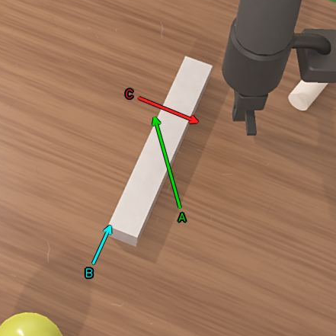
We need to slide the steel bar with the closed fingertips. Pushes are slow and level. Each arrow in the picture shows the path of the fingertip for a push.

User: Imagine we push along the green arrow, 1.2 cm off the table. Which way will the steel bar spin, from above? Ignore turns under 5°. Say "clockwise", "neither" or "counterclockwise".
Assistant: neither
